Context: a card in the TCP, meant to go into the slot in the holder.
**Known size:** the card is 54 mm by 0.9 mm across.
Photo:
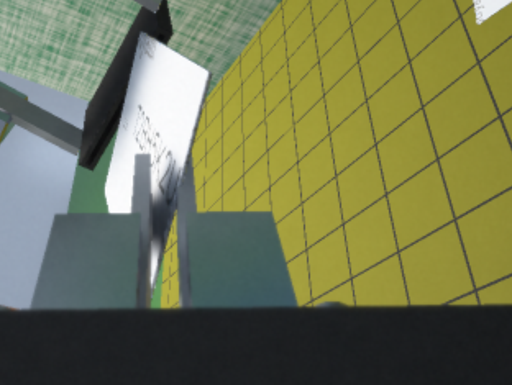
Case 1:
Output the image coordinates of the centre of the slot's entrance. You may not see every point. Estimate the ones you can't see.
(122, 104)
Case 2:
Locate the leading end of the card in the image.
(123, 114)
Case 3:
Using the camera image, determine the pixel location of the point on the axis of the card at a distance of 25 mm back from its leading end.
(132, 133)
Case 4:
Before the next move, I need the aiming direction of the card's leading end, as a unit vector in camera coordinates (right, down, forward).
[-0.17, -0.33, 0.93]
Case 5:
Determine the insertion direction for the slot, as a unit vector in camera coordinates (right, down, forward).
[-0.05, -0.56, 0.83]
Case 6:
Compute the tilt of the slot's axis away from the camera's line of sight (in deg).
26
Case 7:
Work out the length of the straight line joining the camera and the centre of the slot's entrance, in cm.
19.3 cm
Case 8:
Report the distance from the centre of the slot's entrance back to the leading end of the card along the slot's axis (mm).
7
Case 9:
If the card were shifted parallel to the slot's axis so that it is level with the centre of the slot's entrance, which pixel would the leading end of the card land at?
(123, 104)
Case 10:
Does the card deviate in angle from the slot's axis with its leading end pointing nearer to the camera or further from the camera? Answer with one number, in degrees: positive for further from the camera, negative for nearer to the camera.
15
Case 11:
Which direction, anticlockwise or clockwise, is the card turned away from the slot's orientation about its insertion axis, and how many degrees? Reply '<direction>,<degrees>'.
anticlockwise,14
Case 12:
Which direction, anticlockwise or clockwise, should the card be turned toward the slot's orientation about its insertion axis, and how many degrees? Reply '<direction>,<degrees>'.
clockwise,14
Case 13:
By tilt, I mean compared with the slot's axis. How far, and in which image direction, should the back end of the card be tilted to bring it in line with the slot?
6° to the left
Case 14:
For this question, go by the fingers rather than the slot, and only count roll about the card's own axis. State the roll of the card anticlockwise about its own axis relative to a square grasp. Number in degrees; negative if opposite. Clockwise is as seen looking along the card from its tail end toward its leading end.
-15
